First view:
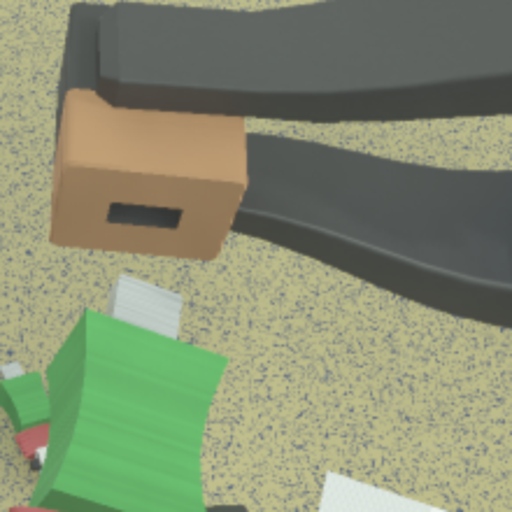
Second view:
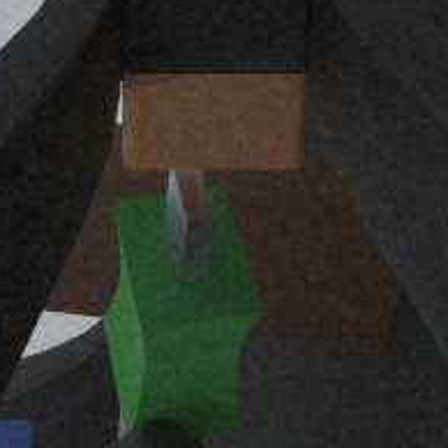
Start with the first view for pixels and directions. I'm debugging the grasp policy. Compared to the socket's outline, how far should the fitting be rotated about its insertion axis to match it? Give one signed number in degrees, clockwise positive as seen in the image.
-13°

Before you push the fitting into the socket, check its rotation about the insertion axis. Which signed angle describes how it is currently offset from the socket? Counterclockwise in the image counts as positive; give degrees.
-13°

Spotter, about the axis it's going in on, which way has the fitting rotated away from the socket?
Clockwise

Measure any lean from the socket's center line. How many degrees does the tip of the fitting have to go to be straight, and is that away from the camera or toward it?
5°, toward the camera

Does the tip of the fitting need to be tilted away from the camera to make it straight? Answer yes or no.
no

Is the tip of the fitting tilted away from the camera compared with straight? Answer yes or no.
yes

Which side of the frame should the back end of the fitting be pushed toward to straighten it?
Right

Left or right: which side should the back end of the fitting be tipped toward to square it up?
Right

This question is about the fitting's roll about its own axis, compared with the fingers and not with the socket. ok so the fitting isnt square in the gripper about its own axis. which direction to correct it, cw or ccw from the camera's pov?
ccw

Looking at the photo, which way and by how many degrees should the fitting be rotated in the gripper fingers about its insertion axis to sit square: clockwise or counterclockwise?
counterclockwise, 20°

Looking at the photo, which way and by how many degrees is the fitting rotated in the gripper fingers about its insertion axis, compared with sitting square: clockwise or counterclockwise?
clockwise, 20°

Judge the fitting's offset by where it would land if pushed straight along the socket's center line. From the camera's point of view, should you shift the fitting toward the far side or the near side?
The far side

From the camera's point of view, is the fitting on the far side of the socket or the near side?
The near side
